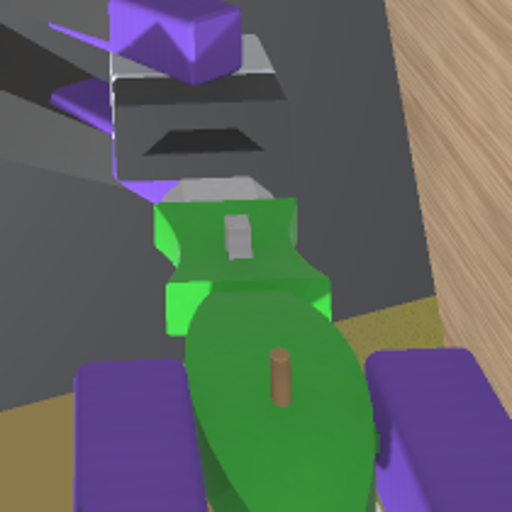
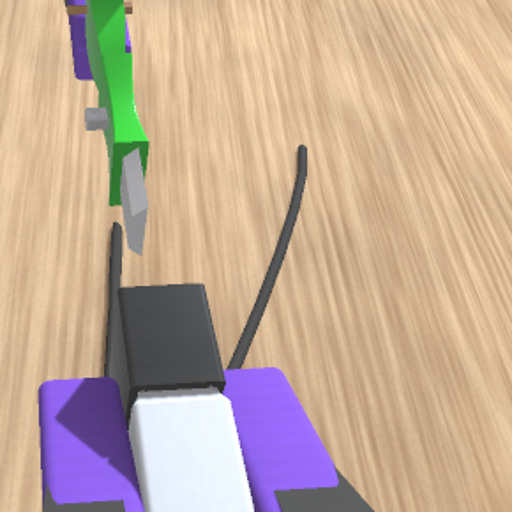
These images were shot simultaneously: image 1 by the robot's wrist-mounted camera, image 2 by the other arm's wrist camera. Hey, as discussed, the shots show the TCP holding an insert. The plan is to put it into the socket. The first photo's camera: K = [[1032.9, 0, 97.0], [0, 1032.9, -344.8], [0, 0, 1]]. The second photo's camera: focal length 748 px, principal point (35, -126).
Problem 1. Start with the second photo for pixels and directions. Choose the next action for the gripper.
It's lined up and straight, so slide it straight in.
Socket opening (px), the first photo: (204, 141)
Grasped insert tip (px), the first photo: (216, 186)
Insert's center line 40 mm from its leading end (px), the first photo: (294, 476)
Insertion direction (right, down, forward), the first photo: [-0.02, 0.03, 1.00]
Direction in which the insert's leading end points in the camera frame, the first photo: [-0.02, 0.03, 1.00]
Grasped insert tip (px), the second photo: (137, 233)
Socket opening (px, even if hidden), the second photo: (153, 331)
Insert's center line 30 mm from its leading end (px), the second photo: (106, 38)
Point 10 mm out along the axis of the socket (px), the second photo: (138, 239)
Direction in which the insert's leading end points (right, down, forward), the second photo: [0.05, 0.59, -0.81]
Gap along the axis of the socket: 10.7 mm
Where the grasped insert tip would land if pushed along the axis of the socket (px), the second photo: (153, 331)
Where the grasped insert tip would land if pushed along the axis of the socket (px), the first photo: (204, 141)
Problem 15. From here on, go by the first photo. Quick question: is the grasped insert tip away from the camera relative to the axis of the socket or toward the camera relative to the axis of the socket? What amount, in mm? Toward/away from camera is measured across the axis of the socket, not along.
0.0 mm
